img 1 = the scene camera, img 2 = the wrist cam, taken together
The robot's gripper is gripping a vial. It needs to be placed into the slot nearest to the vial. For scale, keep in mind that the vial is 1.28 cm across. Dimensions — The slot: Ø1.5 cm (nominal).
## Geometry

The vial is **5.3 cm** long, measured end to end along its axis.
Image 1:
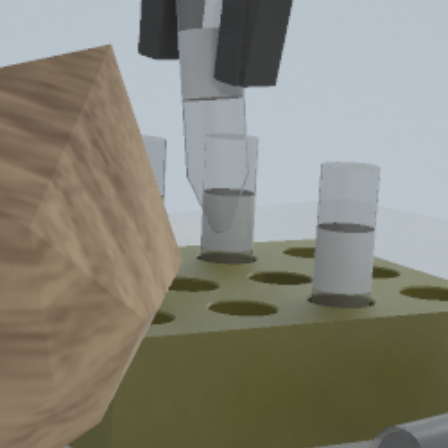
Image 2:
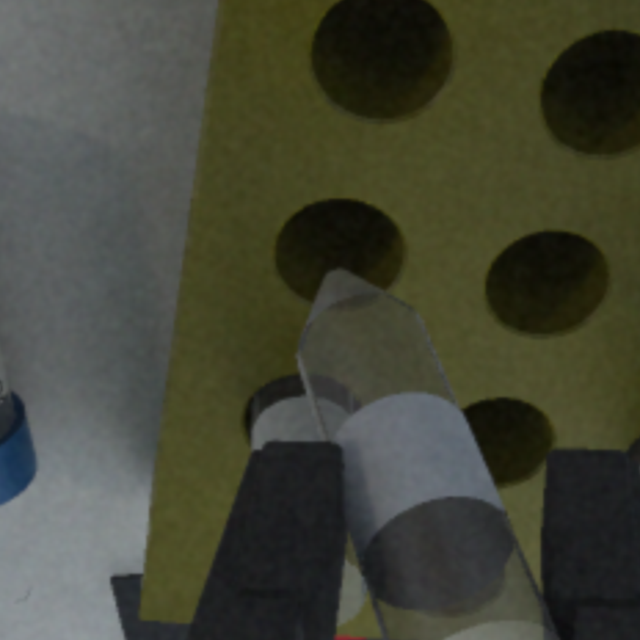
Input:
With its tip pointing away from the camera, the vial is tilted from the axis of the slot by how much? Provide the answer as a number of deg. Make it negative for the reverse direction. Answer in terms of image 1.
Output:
-7.7
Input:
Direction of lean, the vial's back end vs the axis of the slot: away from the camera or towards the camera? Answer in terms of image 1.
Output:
Away
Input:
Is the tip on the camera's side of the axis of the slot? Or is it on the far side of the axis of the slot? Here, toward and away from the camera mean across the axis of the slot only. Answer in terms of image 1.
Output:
Camera's side
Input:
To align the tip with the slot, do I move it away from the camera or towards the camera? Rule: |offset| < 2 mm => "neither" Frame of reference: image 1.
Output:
Away
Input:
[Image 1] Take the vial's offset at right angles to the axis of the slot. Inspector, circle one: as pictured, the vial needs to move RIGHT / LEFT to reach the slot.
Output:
Right
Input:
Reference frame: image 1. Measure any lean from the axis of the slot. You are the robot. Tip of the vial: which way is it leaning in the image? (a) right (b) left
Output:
a
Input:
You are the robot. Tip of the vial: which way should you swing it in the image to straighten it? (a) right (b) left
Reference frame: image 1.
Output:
b
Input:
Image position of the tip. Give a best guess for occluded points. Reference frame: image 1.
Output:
(220, 231)
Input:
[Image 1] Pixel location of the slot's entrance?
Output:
(242, 307)
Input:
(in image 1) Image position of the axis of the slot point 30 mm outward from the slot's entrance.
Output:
(250, 166)
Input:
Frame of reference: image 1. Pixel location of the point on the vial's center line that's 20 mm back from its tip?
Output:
(215, 132)
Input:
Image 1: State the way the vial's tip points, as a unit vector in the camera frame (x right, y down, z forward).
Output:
[0.06, 0.98, 0.19]
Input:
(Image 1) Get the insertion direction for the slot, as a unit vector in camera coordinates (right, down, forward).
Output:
[-0.05, 0.95, 0.32]
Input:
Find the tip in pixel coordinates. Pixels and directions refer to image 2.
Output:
(337, 282)
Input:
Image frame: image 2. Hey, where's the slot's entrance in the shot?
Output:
(339, 256)
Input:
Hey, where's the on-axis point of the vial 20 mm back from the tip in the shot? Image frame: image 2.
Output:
(382, 402)
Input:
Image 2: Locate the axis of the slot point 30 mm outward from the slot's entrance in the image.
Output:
(350, 421)
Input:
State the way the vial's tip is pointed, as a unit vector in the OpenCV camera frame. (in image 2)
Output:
[-0.27, -0.61, 0.74]
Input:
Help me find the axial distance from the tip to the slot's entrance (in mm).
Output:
17
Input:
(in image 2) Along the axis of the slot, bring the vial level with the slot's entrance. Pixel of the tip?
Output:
(332, 196)
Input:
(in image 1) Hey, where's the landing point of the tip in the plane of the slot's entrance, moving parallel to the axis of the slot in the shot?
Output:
(216, 312)
